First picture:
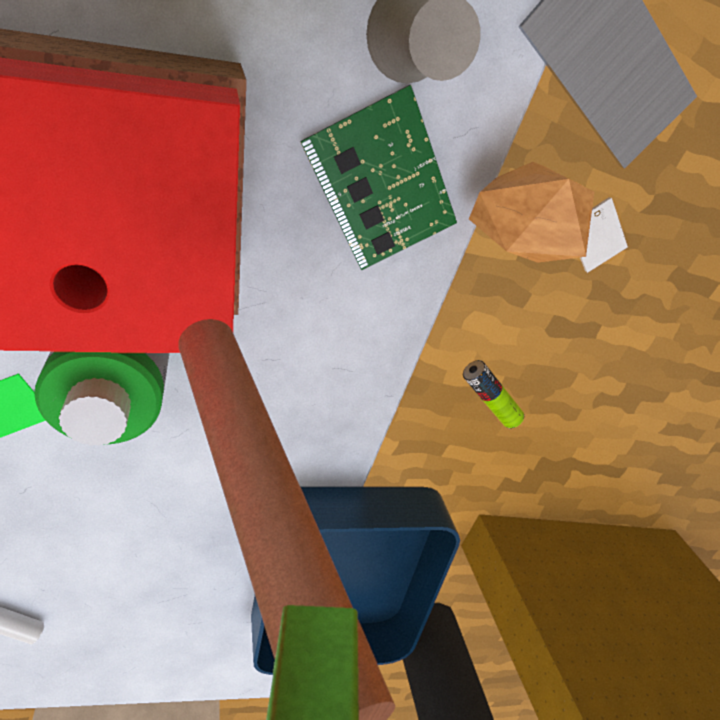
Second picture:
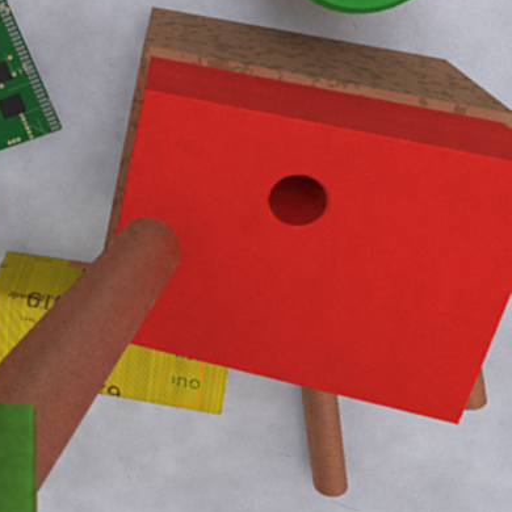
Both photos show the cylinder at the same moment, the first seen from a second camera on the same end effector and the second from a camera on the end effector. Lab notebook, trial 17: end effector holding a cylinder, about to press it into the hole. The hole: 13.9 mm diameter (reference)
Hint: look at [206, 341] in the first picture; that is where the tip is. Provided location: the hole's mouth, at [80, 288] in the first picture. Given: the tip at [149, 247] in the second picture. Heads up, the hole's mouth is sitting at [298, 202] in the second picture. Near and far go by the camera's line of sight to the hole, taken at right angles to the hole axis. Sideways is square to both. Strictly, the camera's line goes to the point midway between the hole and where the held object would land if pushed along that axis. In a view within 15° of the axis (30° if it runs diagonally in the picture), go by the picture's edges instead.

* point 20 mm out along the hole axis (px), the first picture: [63, 322]
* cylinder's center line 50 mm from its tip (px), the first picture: [266, 503]
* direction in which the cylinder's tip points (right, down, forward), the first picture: [-0.41, -0.61, 0.68]
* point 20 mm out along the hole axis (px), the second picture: [311, 242]
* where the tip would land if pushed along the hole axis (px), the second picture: [155, 182]
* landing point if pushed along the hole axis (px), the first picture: [209, 285]
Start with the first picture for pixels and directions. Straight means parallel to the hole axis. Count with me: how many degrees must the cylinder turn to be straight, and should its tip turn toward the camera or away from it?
3.0 degrees, away from the camera.
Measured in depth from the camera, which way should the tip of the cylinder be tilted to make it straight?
Away from the camera
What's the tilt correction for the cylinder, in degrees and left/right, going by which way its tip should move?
14.7° right
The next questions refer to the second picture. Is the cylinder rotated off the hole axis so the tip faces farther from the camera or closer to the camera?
farther
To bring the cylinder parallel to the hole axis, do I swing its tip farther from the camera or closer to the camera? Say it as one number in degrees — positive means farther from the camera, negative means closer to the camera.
-10.7
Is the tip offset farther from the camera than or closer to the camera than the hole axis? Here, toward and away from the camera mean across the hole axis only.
closer
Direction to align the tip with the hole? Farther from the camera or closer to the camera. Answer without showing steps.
farther
